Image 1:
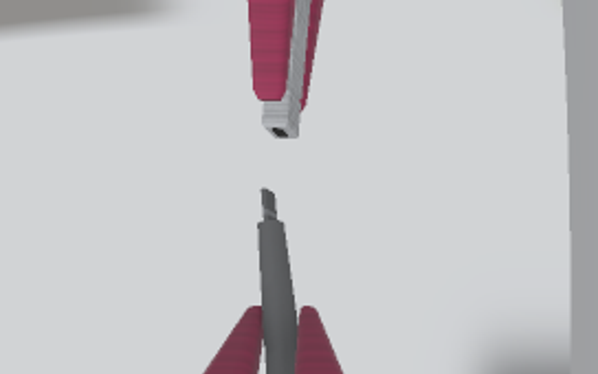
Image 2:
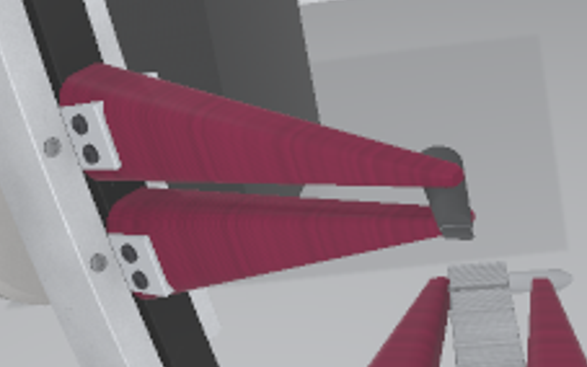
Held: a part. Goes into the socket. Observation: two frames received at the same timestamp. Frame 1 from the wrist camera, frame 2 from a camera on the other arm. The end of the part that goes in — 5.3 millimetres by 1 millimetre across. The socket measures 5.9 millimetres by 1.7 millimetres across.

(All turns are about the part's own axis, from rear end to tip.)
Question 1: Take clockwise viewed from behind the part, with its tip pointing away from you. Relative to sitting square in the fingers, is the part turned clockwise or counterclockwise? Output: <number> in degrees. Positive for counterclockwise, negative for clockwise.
17
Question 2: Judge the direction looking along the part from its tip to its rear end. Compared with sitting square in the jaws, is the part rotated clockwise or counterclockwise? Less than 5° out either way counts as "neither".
Clockwise
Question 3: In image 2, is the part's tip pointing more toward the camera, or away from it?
Toward
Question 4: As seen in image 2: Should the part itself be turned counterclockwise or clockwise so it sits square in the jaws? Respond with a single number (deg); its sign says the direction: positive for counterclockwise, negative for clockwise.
17
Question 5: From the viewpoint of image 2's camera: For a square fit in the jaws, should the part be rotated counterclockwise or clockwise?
Counterclockwise
